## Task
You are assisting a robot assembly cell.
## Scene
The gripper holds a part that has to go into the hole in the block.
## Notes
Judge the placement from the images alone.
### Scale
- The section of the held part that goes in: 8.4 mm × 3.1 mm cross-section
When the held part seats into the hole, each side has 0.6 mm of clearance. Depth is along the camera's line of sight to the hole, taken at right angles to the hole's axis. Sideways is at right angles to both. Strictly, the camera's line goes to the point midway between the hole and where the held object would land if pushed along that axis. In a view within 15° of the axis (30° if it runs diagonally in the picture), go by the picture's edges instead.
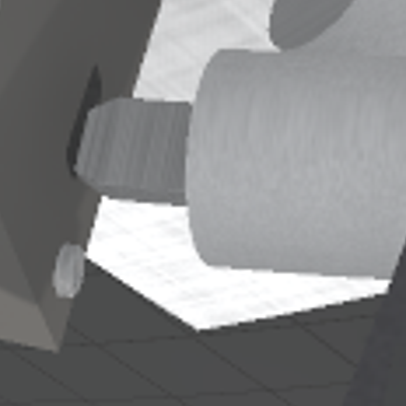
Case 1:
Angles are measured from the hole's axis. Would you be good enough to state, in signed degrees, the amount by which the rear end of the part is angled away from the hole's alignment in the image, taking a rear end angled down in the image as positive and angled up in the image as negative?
-5°
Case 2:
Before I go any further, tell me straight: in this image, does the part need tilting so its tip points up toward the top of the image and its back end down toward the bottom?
Yes
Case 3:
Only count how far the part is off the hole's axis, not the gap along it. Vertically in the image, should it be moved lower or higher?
Higher
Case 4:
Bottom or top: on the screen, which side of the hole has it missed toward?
bottom
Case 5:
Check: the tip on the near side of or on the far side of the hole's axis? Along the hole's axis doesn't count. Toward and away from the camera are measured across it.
near side
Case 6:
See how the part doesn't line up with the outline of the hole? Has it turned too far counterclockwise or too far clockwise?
counterclockwise
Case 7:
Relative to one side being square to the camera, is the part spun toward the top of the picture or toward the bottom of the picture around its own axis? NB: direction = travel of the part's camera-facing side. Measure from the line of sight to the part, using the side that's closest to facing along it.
up
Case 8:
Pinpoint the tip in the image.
x=86, y=145
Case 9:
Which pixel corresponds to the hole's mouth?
x=84, y=121
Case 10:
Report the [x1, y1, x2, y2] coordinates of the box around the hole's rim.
[66, 63, 102, 180]
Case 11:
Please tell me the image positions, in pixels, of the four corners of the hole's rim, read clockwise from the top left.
x=95, y=63, x=102, y=92, x=74, y=180, x=66, y=153
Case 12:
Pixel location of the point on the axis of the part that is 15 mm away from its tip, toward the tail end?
x=255, y=159
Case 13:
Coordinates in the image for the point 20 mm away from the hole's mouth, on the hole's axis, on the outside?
x=312, y=161
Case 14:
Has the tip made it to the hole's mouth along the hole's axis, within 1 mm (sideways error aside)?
yes
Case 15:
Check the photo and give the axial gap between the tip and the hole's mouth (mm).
0.9 mm
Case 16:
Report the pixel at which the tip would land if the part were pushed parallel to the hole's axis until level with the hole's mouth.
x=75, y=143
